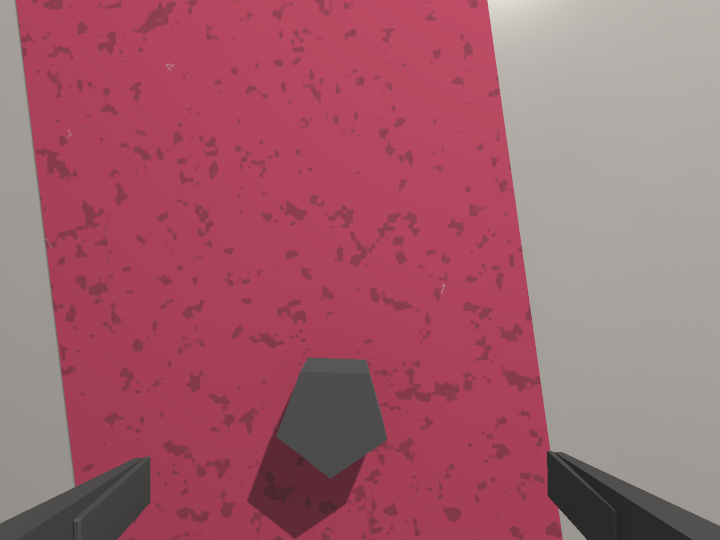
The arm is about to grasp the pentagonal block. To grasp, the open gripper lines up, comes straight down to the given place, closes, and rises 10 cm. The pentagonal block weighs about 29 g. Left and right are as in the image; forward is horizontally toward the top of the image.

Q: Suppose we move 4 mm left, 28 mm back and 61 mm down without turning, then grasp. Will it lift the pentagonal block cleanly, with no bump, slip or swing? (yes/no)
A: no

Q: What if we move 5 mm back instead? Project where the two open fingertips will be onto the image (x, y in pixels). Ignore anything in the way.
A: (151, 497) and (546, 491)

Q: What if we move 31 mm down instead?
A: (195, 434) and (503, 430)

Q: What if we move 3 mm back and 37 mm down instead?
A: (201, 435) and (497, 431)

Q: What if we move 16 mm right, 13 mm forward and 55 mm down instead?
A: (257, 379) and (519, 376)

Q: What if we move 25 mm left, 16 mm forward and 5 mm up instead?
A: (44, 426) and (462, 421)

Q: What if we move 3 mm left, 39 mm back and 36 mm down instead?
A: (192, 538) and (491, 533)
